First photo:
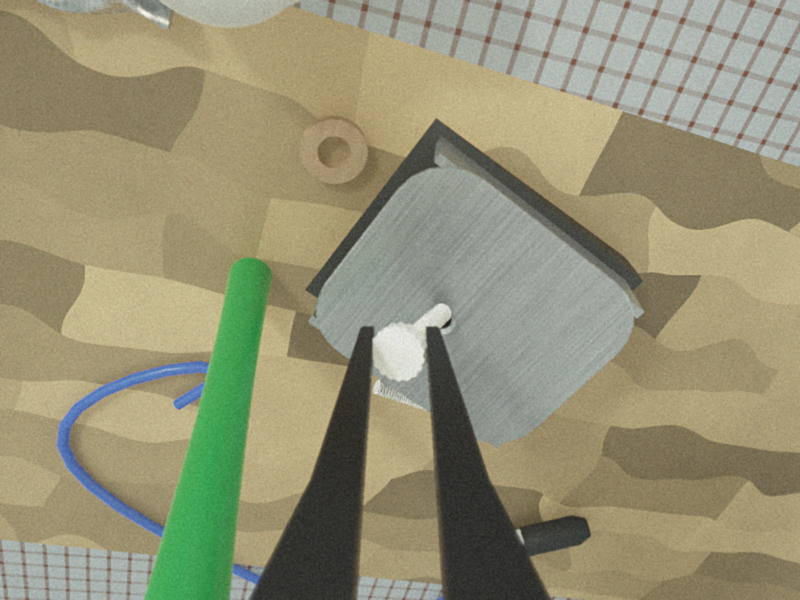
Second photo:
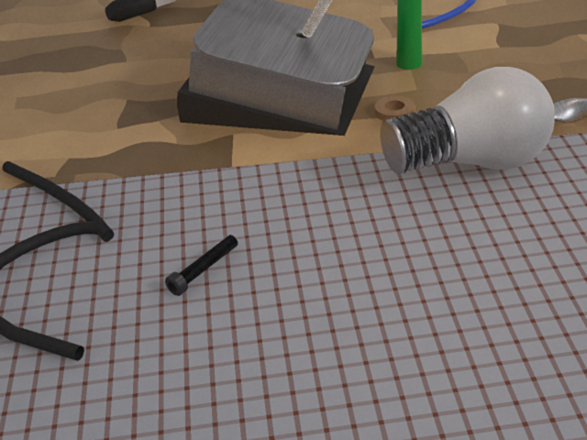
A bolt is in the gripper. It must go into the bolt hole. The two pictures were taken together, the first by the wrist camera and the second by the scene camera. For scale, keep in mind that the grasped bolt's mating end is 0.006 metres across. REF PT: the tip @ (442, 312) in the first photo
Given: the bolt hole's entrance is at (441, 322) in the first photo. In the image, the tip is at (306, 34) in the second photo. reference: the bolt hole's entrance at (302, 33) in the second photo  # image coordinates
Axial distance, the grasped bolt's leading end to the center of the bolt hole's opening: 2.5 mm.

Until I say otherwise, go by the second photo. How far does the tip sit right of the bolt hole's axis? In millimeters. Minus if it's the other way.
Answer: 2.0
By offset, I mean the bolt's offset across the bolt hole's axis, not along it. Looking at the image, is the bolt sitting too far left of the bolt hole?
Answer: No
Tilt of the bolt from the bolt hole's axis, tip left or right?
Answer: Left
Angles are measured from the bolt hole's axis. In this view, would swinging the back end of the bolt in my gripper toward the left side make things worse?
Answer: No
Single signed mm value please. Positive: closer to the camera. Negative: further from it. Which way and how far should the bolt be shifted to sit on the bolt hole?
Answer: -4.2
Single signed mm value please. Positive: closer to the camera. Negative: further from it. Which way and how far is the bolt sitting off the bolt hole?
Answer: 4.2
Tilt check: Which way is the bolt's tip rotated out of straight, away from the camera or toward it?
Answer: The tip is rotated 4° away from the camera.
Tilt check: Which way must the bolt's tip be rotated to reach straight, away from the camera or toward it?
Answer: The tip must be rotated 4° toward the camera.
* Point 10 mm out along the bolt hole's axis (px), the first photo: (441, 337)
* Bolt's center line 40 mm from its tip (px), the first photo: (398, 352)
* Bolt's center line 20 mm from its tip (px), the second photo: (323, 4)
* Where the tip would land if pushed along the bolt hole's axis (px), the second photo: (305, 38)
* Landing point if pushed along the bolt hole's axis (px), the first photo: (442, 309)
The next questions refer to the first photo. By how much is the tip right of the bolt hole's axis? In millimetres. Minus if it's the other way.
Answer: 0.0
